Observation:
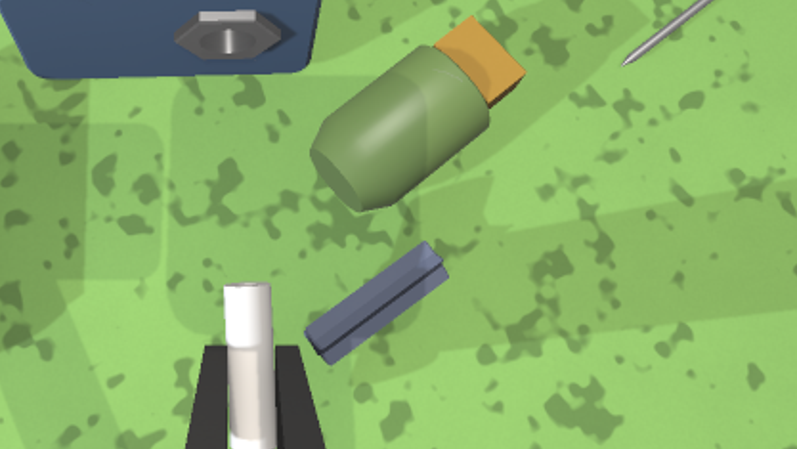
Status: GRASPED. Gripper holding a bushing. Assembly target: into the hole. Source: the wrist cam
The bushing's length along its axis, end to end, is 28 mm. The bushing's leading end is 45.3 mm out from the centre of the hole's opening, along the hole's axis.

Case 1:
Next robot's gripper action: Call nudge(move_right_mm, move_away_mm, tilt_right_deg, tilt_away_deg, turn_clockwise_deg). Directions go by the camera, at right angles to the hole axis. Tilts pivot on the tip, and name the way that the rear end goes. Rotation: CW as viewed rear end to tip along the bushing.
nudge(-2.2, -3.0, -1, -16, 0)
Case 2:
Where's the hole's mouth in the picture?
(227, 41)
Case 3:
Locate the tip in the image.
(247, 284)
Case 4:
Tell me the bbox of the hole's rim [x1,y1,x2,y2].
[199, 30, 256, 53]
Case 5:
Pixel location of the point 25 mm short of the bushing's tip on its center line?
(253, 427)
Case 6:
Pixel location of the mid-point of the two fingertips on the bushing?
(251, 375)
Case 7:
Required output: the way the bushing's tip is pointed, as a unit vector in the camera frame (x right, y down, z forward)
[-0.04, -1.00, 0.05]
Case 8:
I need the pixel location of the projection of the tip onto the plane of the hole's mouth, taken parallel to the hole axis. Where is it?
(239, 47)
